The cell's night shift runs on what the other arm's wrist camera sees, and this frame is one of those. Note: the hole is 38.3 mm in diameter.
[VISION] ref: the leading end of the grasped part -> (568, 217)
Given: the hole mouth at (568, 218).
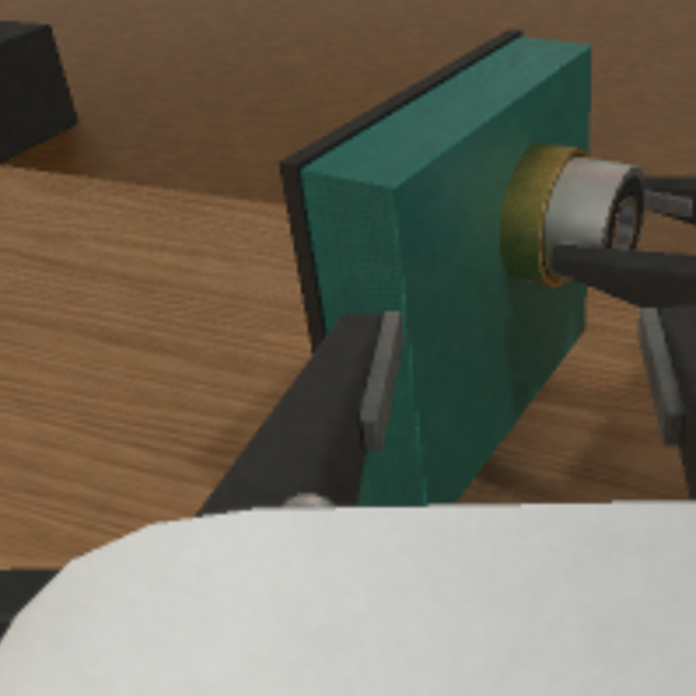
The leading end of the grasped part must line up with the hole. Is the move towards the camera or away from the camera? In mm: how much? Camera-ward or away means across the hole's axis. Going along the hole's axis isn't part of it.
Can't tell exactly from this view: probably between 8.0 mm towards and 5.0 mm away. A closer look or another angle would help.
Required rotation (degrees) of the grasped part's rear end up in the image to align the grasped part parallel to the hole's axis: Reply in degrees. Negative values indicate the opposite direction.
0
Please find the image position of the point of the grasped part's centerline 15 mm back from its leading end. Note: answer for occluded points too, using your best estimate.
(615, 227)
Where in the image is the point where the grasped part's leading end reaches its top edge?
(581, 156)
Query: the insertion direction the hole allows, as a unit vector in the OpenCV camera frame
[-0.90, -0.21, 0.38]
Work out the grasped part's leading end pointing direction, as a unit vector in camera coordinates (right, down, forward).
[-0.90, -0.21, 0.38]
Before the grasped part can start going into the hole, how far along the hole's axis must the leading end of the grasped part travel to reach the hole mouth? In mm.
0.1 mm
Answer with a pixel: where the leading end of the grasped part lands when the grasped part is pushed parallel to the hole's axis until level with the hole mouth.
(568, 217)
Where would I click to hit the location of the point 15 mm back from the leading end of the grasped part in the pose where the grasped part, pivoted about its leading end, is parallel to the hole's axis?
(615, 227)
